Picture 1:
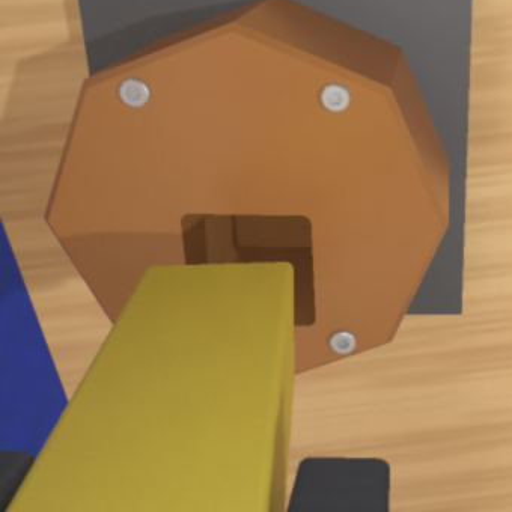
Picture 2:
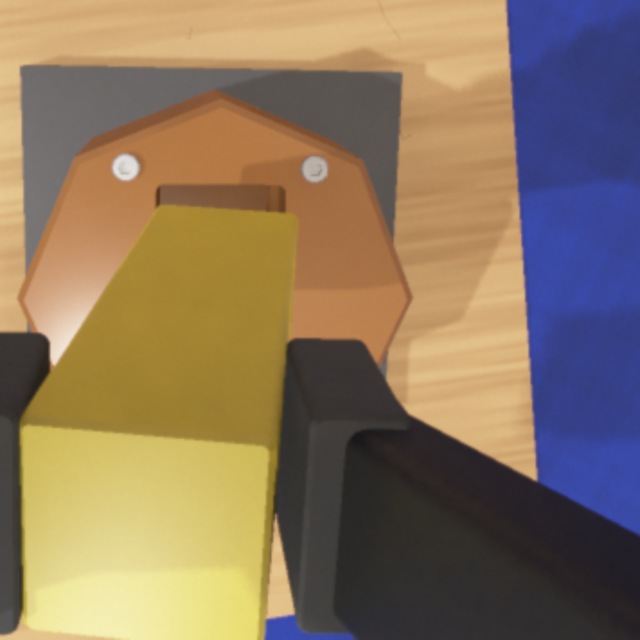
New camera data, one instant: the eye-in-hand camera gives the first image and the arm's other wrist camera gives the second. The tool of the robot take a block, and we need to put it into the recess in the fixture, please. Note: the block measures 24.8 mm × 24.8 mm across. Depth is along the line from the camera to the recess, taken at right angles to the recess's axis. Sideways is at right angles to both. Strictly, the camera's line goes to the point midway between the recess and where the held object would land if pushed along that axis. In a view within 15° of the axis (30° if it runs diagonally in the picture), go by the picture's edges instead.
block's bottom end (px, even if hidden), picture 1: x=222, y=326
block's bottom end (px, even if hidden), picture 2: x=224, y=274
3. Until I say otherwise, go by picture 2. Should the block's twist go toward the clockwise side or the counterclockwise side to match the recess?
counterclockwise
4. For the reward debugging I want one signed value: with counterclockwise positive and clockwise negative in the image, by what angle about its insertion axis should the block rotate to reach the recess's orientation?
2°
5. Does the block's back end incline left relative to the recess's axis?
yes
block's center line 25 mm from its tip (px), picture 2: x=206, y=333
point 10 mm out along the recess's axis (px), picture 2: x=222, y=260
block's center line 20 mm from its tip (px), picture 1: x=205, y=388
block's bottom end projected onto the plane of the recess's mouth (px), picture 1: x=250, y=271
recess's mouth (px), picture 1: x=250, y=271
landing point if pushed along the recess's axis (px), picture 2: x=219, y=248
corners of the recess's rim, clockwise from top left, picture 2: x=155, y=183, x=286, y=184, x=282, y=309, x=155, y=310
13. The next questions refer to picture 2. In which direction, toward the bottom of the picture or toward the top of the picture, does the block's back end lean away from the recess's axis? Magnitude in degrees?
6° down
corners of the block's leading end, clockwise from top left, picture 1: x=149, y=268, x=289, y=264, x=290, y=381, x=156, y=389
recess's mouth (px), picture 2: x=220, y=248
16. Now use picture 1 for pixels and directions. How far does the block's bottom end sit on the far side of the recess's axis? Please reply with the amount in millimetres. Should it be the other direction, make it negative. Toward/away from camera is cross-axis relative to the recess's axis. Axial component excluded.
-0.2
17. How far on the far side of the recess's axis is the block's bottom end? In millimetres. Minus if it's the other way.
-0.2
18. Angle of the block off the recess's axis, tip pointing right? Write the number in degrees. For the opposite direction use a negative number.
-5
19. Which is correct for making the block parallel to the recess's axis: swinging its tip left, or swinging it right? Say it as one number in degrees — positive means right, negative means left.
5
